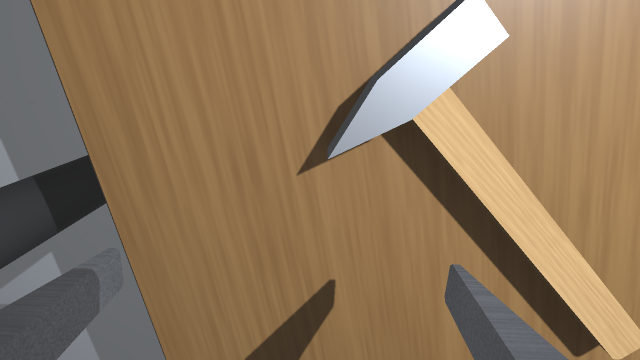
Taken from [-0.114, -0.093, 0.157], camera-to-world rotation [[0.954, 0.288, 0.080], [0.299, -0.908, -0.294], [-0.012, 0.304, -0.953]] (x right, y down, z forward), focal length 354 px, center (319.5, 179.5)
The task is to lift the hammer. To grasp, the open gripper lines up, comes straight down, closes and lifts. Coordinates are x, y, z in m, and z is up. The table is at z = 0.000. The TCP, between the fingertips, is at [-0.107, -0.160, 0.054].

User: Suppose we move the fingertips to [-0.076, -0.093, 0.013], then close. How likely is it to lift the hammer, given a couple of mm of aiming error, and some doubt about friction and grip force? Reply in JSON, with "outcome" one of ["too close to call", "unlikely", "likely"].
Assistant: {"outcome": "likely"}

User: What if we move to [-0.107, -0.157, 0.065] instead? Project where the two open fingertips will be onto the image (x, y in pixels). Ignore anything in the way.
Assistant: [104, 276] and [462, 293]

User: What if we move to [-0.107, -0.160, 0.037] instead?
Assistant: [145, 242] and [432, 256]
